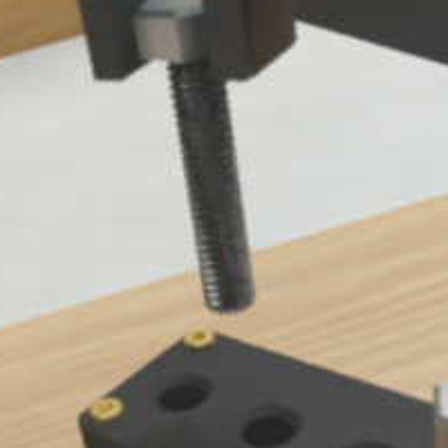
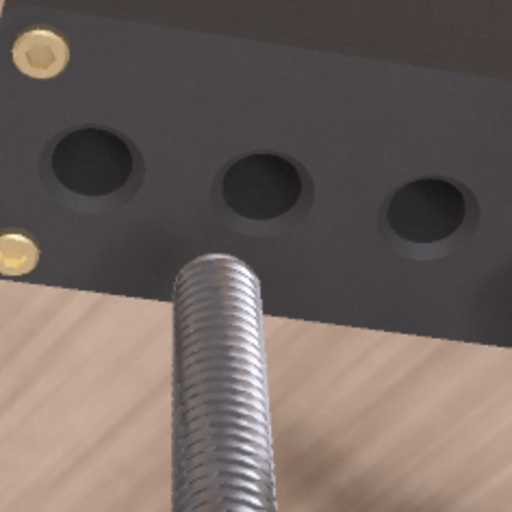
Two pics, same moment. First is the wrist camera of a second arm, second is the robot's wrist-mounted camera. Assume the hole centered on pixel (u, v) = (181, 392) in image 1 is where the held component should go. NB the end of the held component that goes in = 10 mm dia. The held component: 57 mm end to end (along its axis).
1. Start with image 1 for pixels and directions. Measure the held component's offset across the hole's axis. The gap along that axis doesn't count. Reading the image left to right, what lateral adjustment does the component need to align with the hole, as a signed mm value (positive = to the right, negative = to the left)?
-12.6 mm

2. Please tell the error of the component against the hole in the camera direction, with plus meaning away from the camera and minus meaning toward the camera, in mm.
-8.8 mm

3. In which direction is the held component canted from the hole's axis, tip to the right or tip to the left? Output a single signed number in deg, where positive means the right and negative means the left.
0
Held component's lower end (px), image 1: (230, 302)
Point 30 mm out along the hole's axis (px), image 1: (157, 266)
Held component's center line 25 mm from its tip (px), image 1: (212, 180)
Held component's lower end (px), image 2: (216, 286)
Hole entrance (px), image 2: (91, 169)
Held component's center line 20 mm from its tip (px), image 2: (220, 406)
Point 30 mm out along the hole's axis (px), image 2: (77, 317)
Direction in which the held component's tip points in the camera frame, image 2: [-0.02, -0.53, 0.85]
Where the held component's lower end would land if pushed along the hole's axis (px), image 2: (212, 169)
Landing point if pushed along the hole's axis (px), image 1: (246, 407)
